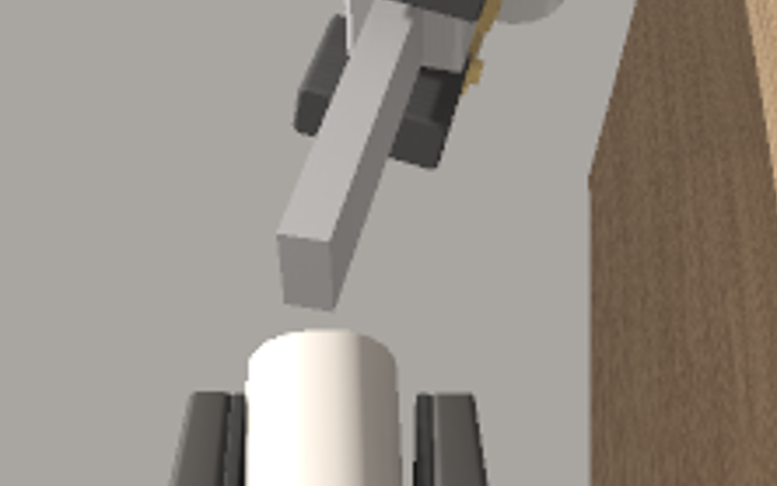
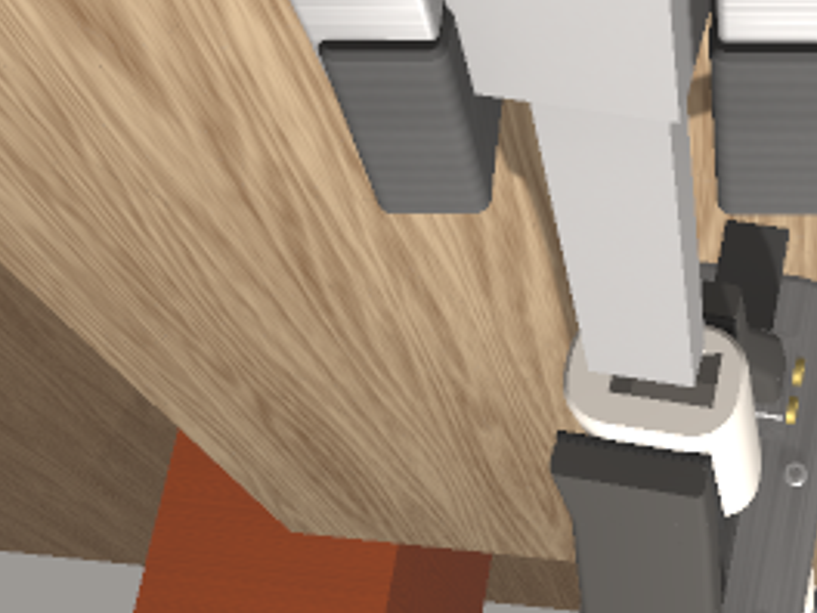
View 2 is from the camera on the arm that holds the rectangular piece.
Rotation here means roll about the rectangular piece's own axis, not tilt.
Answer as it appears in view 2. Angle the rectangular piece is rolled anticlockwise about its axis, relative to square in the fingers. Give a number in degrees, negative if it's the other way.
-10

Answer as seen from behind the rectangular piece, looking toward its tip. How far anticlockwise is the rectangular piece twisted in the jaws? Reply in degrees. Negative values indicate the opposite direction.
-10

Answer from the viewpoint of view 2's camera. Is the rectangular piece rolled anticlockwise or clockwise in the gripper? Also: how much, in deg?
10° clockwise

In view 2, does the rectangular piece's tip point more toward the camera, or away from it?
away

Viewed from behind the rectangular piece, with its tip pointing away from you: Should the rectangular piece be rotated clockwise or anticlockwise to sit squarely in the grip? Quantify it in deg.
10° anticlockwise
